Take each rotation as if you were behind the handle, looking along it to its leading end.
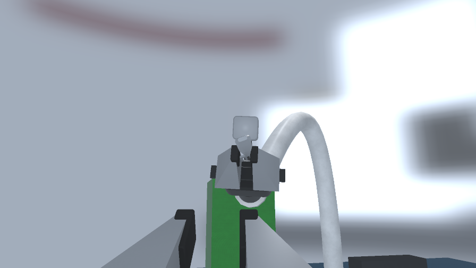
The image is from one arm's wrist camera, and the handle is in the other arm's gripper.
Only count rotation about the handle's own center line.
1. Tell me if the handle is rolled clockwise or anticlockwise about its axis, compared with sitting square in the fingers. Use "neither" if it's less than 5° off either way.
clockwise
